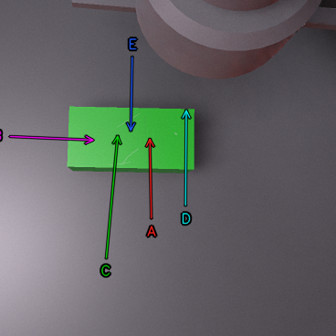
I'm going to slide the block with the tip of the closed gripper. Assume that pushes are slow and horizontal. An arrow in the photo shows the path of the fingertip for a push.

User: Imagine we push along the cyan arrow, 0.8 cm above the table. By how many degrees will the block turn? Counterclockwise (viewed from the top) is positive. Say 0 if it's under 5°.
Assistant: 51
